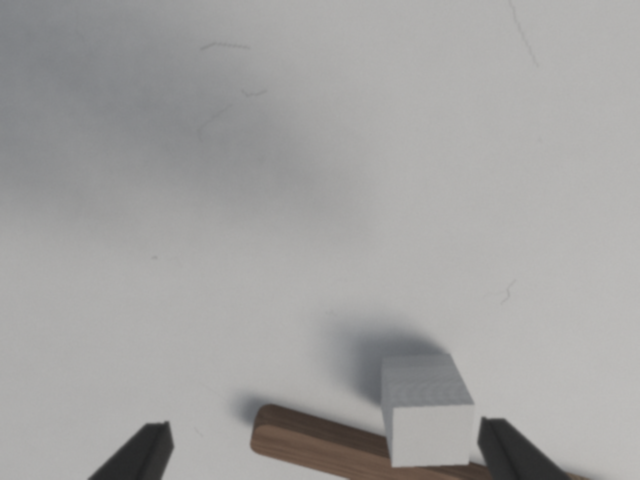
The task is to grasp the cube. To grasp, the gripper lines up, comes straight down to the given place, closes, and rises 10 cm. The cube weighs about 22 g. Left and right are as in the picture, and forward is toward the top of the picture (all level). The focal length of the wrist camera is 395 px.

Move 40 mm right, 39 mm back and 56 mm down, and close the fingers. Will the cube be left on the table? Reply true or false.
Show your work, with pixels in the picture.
Open fingertips: [330, 393] and [511, 390]
Their height above the table: 11 mm
Way in: clear.
The fingers overlap it by 18 mm from their tips.
Width at the pads: 28 mm
Once gripped, the pads press on it head-on.
Weight: about 22 g
Center of mass: [422, 407], 4 mm horizontally from the middle of where it's gripped
The pads can hold that.
Answer: false

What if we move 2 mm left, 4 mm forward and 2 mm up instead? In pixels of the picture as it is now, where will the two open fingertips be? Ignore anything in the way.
[159, 425] and [476, 420]

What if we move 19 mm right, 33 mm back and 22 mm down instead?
[267, 455] and [496, 452]

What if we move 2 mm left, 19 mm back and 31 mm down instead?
[207, 401] and [430, 397]

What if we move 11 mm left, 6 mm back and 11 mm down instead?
[149, 415] and [419, 411]

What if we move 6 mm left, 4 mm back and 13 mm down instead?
[167, 406] and [436, 402]
